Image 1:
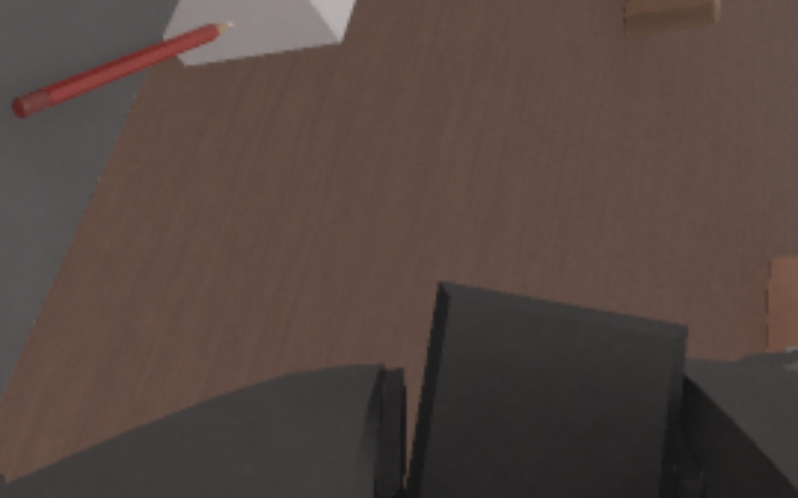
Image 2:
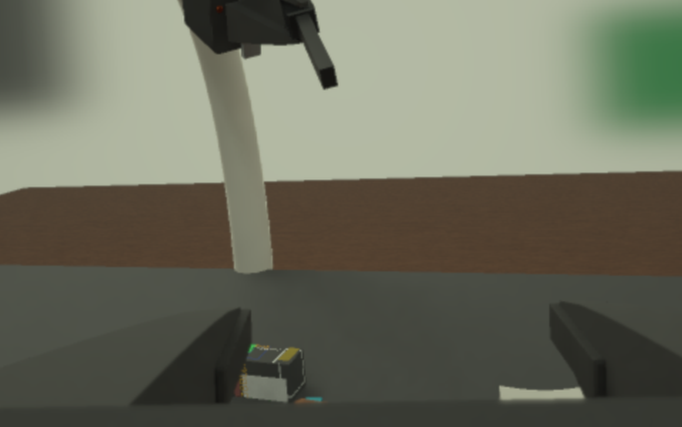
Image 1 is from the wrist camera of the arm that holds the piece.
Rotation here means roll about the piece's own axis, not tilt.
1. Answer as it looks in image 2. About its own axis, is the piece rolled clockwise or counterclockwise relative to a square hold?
counterclockwise

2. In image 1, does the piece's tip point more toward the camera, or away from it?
away
